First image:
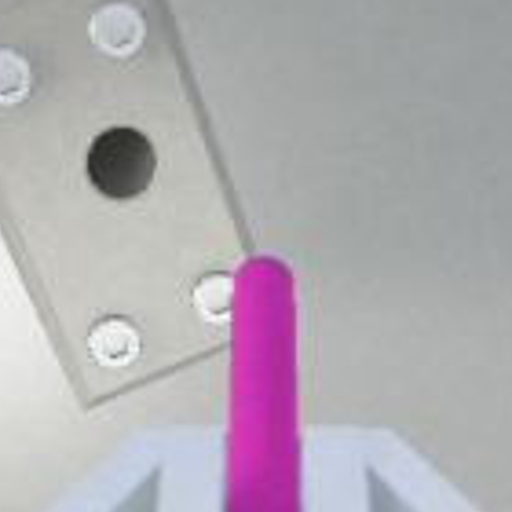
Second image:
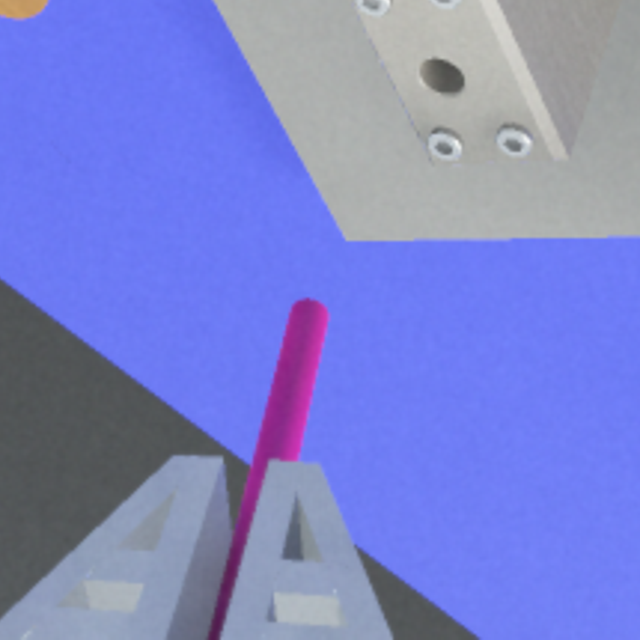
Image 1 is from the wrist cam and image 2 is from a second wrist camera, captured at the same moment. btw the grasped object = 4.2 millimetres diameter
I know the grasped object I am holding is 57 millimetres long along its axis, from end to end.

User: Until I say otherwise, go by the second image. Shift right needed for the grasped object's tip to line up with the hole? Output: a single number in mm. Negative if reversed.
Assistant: 2.5
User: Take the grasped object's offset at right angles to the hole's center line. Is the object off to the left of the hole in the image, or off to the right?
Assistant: It's off to the left.
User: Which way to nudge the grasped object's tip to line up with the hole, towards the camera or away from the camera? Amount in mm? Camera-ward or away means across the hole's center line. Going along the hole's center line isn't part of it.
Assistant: Towards, 1.0 mm
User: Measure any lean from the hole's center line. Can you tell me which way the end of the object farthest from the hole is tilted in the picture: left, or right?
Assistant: Right
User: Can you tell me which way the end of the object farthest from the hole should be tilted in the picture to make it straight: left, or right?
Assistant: Left
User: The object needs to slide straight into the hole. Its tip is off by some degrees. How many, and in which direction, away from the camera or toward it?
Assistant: 17 degrees, away from the camera.
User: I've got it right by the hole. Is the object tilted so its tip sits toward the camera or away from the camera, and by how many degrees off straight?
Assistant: Tip away from the camera, 17°
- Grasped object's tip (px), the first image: [263, 284]
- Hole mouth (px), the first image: [122, 164]
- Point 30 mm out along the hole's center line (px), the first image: [199, 258]
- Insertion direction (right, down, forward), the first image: [-0.24, -0.47, 0.85]
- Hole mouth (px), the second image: [441, 78]
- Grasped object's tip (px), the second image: [309, 314]
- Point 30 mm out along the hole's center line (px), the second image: [357, 266]
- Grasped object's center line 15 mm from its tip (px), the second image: [284, 420]
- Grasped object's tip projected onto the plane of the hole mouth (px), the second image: [420, 74]
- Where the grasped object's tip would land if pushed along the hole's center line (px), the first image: [154, 161]
